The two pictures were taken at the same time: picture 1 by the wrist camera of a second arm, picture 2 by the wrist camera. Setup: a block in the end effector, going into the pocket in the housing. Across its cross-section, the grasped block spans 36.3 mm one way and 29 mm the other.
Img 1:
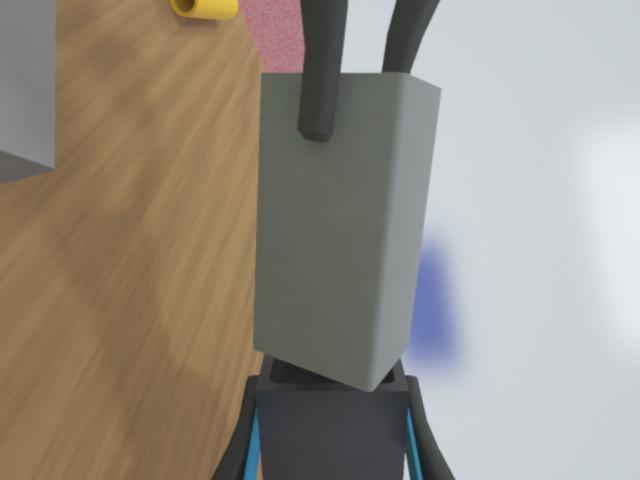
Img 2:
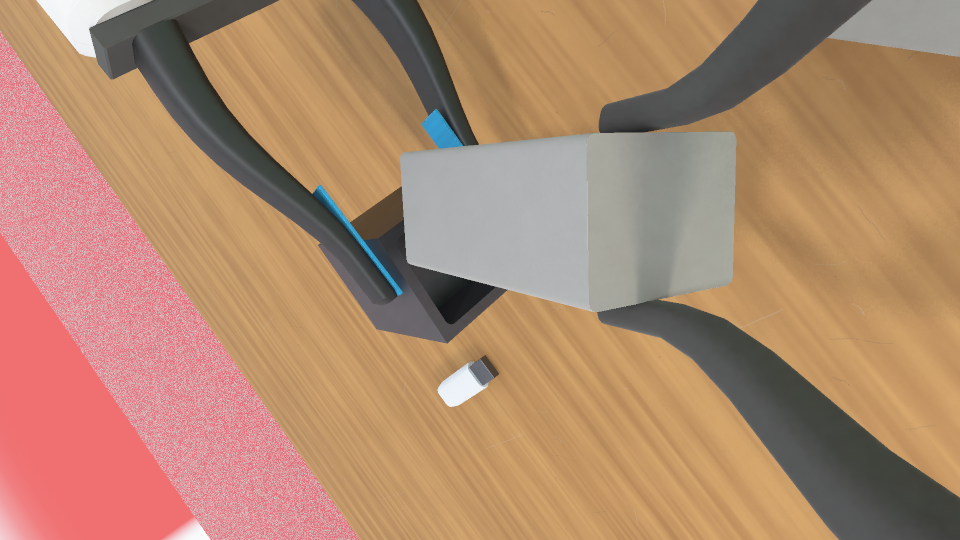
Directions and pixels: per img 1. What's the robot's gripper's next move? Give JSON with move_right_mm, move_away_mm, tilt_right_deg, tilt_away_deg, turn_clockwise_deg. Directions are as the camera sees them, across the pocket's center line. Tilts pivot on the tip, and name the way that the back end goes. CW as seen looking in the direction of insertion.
{"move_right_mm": -0.2, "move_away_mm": 14.0, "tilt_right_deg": -5, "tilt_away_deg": -5, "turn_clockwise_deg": -29}
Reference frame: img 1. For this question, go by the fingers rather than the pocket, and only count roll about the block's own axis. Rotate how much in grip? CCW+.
-4°
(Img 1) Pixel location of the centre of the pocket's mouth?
[331, 353]
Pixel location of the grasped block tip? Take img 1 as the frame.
[332, 346]
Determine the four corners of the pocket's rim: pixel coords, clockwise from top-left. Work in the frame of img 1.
[279, 329], [383, 328], [396, 383], [268, 383]
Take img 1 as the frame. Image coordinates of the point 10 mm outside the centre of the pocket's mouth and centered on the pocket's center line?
[331, 326]
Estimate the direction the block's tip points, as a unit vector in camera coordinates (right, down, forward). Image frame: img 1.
[-0.07, 0.97, 0.25]
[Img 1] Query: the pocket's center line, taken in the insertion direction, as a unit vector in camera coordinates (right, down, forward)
[0.02, 0.94, 0.34]
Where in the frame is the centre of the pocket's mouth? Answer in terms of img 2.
[468, 248]
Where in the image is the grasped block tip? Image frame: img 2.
[464, 204]
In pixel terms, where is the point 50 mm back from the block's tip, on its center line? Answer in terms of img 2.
[585, 212]
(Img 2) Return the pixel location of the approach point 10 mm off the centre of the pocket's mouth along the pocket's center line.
[487, 247]
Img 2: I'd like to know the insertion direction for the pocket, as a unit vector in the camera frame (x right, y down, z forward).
[-0.54, -0.01, 0.84]
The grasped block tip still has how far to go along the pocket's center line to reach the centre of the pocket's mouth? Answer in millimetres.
11.7 mm
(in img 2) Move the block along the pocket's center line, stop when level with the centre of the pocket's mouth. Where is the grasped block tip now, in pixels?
[443, 208]
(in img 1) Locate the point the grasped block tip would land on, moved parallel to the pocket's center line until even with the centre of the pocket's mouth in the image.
[332, 380]
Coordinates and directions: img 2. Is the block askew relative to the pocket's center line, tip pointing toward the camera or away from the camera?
Away
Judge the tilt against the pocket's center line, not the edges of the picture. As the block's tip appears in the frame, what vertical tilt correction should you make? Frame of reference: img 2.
Tip tilted down
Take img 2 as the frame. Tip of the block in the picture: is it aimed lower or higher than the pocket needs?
higher
